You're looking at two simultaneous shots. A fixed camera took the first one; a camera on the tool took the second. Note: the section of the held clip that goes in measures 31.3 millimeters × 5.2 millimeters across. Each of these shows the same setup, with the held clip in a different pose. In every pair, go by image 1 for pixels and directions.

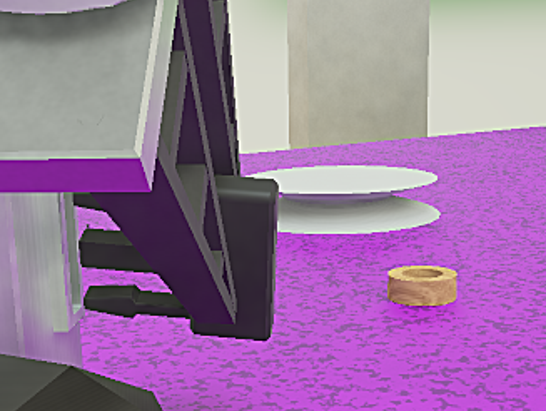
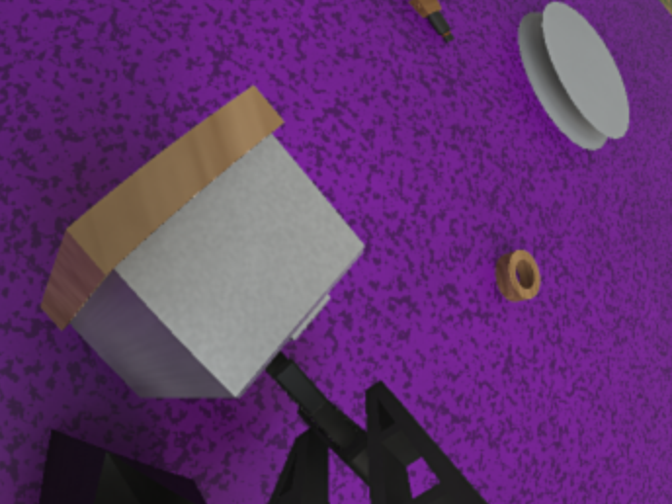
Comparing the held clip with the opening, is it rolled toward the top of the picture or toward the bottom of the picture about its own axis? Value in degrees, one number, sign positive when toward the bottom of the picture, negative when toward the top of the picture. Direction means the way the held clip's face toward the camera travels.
20.1
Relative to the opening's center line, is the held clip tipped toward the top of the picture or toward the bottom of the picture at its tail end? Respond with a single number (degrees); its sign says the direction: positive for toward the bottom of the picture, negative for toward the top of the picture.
5.0
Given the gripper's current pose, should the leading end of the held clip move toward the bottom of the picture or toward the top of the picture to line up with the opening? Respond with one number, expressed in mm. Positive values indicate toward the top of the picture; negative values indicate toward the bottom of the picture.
2
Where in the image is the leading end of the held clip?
(82, 247)
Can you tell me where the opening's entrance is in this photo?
(71, 236)

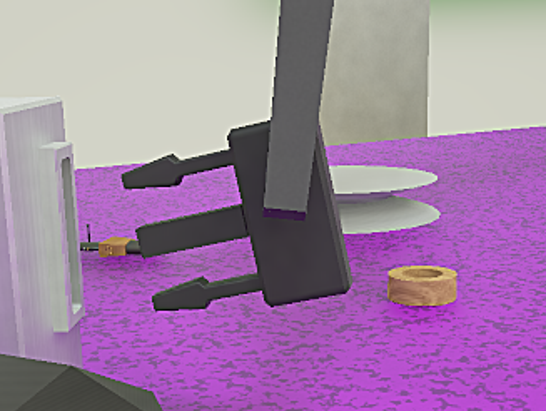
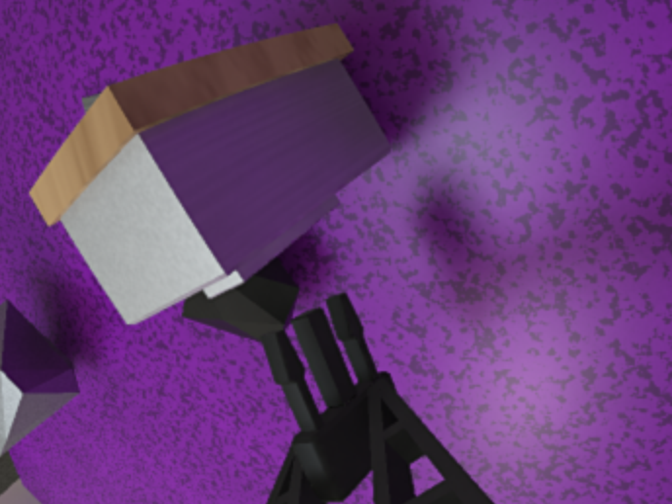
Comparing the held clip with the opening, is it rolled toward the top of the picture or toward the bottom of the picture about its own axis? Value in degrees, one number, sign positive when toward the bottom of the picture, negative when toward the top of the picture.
-3.1
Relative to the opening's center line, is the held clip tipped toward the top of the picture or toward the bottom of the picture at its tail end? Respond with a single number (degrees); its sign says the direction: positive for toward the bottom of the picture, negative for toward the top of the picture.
-11.0
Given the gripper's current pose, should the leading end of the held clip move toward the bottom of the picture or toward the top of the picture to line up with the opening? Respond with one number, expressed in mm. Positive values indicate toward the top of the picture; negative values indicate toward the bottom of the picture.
1
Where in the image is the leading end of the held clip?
(141, 241)
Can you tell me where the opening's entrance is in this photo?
(71, 236)

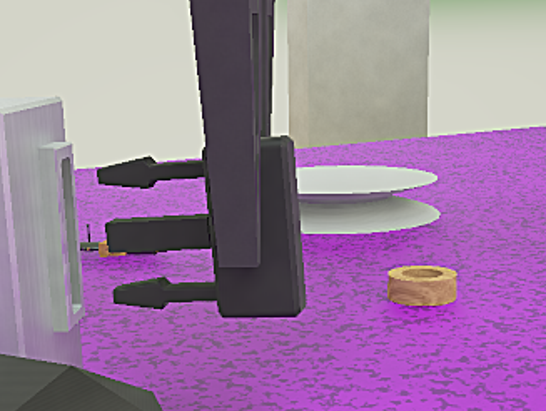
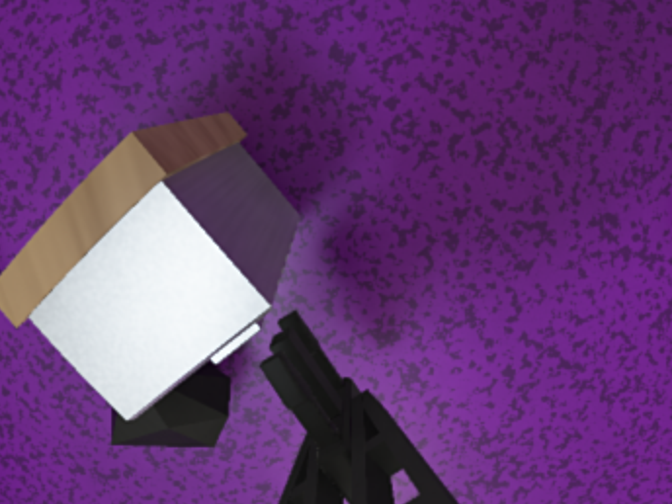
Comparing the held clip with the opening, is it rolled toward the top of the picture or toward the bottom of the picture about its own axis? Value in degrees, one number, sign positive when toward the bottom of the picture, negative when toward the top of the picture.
0.0
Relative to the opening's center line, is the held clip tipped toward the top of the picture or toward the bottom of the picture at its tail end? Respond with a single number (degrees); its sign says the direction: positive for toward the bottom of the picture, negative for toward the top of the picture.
-2.2
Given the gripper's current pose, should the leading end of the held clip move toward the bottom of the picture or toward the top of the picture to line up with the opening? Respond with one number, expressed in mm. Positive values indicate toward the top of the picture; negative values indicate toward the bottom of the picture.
0
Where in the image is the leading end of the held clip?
(110, 235)
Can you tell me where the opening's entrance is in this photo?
(71, 236)

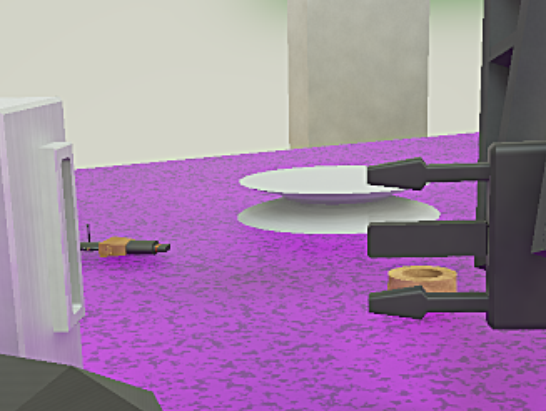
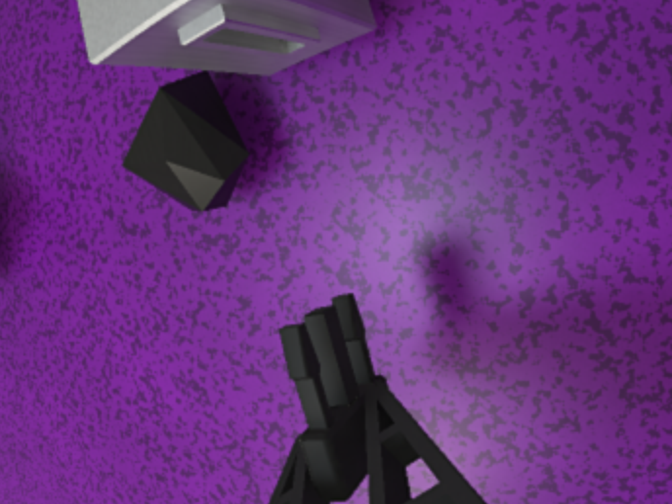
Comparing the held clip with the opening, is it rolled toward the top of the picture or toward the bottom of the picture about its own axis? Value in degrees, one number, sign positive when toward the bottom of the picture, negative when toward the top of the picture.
-2.5
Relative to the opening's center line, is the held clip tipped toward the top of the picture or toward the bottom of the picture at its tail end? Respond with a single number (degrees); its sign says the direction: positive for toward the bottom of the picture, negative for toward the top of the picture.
-0.9
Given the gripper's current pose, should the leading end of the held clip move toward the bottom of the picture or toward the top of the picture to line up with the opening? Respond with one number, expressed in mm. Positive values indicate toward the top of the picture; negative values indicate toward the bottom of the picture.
1
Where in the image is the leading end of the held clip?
(367, 240)
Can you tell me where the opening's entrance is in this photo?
(71, 236)
